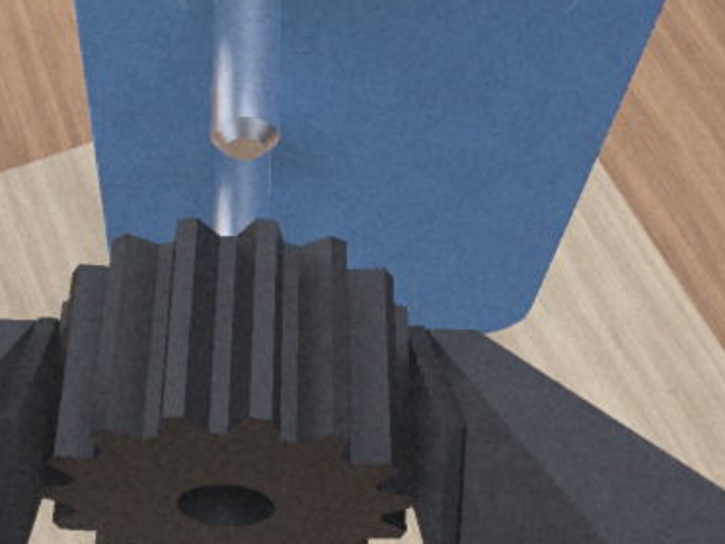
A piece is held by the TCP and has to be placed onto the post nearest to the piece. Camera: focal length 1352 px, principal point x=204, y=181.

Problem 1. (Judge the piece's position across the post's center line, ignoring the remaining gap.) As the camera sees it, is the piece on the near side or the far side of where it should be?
the near side
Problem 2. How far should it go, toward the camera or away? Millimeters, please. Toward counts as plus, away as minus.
-11.8 mm
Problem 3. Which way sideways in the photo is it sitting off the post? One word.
left
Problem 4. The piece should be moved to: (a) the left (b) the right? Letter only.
b
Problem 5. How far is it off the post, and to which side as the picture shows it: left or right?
0.9 mm to the left
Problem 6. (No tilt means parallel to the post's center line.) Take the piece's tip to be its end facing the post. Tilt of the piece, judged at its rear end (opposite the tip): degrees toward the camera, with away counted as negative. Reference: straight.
6°
